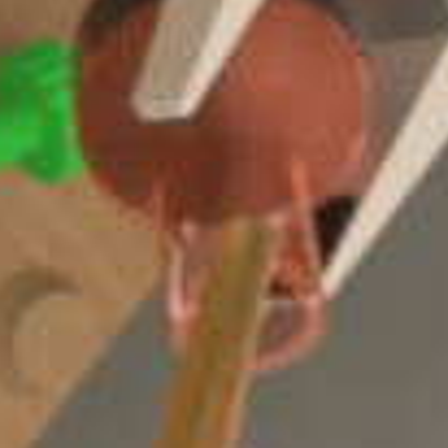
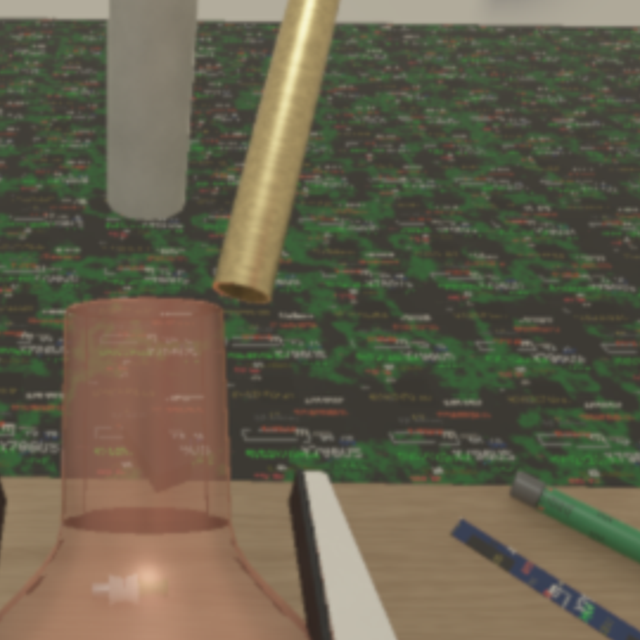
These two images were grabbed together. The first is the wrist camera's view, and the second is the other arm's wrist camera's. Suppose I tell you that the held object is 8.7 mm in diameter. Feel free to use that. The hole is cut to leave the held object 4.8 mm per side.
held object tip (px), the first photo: (245,245)
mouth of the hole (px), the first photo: (245,319)
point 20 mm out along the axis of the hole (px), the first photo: (257,416)
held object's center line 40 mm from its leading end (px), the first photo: (205,401)
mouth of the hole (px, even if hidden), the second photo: (143,310)
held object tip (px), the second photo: (241,292)
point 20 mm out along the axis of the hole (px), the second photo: (142,189)
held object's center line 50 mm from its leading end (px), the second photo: (309,18)
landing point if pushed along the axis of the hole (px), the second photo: (242,302)
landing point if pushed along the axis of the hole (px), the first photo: (244,238)
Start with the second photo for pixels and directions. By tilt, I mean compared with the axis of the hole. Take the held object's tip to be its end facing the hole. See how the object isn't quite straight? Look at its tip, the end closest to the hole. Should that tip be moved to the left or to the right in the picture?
Right
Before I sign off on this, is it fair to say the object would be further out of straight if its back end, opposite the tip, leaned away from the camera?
Yes
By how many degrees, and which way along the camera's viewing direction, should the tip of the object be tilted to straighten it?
5.9° away from the camera
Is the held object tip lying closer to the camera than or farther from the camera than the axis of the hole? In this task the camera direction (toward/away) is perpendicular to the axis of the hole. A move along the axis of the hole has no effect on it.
closer
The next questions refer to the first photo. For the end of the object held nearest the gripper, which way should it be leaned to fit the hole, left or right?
right
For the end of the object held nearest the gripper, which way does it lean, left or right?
left
